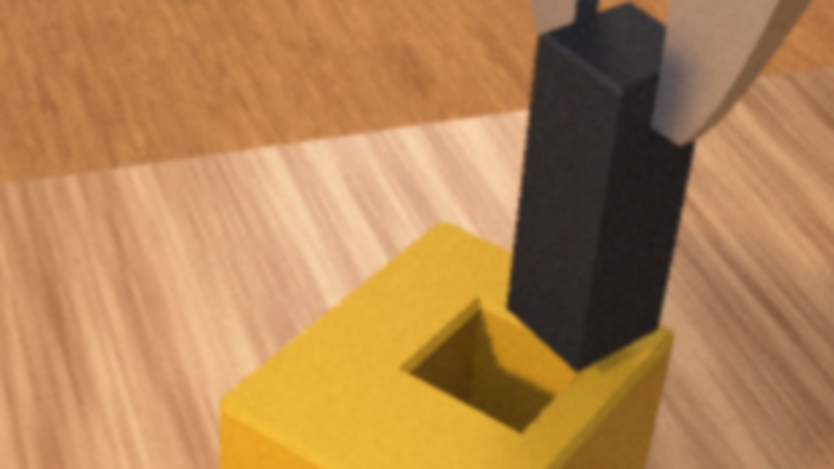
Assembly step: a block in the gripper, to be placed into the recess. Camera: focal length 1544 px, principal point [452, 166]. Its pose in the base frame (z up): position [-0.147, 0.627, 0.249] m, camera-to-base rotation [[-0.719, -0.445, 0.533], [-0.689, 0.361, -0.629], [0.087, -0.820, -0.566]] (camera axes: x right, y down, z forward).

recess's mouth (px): [501, 361]
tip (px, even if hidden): [581, 322]
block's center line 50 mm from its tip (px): [613, 118]
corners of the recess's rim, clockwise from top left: [408, 367], [482, 301], [590, 355], [522, 427]
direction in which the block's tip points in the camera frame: [-0.06, 0.79, 0.61]
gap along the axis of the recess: 4.0 mm
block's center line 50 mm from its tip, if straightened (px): [618, 109]
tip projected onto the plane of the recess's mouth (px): [578, 338]
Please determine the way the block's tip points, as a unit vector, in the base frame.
[0.02, -0.06, -1.00]
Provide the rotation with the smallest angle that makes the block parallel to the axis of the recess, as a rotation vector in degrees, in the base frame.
[3, 1, 0]
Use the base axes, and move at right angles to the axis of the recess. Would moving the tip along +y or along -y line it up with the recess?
+y
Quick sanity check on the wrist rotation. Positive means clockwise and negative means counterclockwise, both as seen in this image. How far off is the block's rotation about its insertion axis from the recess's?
18°
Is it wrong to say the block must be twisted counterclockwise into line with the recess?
No
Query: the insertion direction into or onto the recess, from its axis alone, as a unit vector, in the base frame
[0.00, 0.00, -1.00]
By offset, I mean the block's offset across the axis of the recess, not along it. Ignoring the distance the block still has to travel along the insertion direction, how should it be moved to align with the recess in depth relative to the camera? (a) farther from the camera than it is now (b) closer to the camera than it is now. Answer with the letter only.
b
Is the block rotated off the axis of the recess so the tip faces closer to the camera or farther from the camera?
farther
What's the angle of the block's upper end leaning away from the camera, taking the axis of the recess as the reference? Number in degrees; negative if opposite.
-3
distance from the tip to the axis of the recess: 17.9 mm
